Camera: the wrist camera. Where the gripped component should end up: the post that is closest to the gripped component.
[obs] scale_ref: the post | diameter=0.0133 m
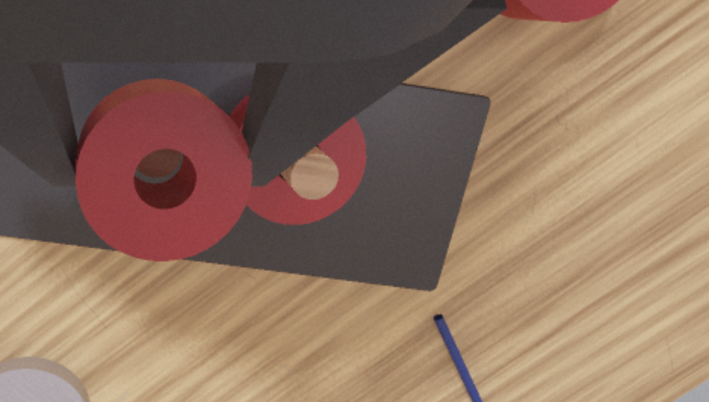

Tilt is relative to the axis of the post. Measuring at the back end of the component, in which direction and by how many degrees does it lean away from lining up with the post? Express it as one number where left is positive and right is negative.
-4°

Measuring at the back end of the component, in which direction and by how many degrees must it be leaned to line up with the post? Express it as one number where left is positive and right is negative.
+4°

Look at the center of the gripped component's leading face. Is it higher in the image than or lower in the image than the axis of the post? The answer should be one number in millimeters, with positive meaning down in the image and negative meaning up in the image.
0

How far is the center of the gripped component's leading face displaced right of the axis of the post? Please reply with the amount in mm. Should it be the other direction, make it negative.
0

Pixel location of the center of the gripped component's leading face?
(155, 156)

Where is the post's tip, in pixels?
(156, 154)

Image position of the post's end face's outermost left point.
(132, 154)

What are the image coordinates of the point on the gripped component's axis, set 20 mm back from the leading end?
(164, 178)

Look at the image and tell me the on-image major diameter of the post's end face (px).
49 px

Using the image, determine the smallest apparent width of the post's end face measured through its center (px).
47 px

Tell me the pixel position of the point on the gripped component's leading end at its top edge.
(155, 78)

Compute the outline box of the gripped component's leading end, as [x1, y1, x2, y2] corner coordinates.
[76, 78, 231, 229]

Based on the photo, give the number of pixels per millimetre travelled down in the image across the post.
3.6

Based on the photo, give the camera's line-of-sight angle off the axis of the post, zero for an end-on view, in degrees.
15 deg

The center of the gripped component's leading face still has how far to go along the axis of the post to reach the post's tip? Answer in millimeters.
Can't tell exactly when looking along the axis: roughly 0 to 7 mm. A side view would help.

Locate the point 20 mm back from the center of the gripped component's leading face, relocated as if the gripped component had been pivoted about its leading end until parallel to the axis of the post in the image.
(158, 178)

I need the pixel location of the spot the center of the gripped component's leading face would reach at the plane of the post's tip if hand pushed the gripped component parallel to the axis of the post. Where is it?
(155, 153)

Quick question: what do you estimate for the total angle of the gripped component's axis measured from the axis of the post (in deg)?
4 deg
